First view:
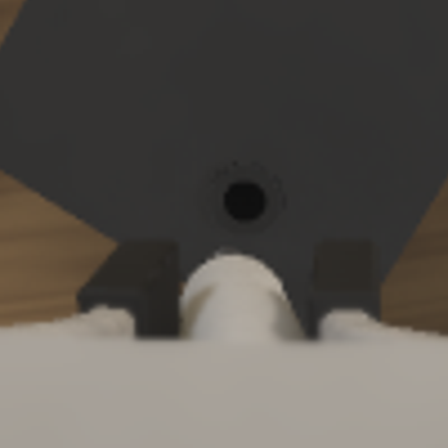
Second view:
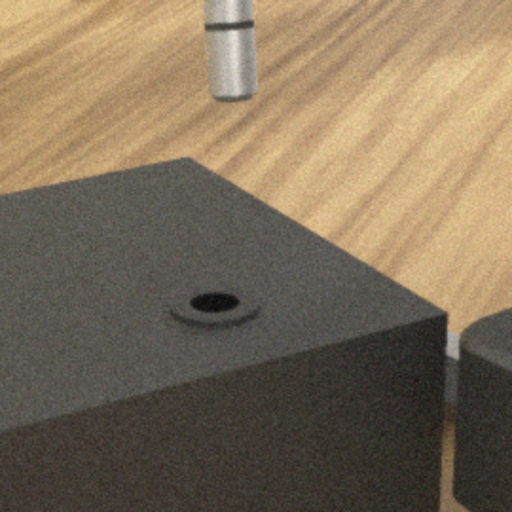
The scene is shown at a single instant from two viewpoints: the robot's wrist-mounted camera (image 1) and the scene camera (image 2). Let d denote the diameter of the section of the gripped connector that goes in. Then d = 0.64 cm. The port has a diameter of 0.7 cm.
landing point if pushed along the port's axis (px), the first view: (247, 222)
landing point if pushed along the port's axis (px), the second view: (239, 306)
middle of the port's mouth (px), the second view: (214, 302)
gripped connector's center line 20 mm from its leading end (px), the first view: (231, 292)
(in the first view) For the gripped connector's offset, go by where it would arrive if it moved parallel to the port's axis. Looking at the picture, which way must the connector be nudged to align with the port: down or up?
Up
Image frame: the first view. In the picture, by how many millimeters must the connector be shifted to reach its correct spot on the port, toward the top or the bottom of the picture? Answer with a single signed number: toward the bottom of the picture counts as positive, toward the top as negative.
-3.7 mm
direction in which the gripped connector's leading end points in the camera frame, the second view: [0.07, 0.95, 0.31]
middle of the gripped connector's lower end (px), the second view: (234, 100)
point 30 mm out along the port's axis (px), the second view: (208, 90)
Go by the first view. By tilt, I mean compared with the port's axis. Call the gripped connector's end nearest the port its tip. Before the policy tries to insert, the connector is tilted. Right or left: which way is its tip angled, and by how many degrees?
Left, 8 degrees
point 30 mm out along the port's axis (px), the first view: (222, 246)
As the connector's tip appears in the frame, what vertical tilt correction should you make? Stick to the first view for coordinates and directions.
Tip tilted up
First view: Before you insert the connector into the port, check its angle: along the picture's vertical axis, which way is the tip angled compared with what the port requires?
Down
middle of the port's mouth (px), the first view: (245, 201)
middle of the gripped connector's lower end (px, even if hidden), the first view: (227, 270)
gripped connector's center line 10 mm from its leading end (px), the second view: (228, 20)
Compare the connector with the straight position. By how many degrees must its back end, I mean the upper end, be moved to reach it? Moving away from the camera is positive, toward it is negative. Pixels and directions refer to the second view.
-11°
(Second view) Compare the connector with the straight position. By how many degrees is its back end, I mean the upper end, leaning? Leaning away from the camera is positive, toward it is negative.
+11°
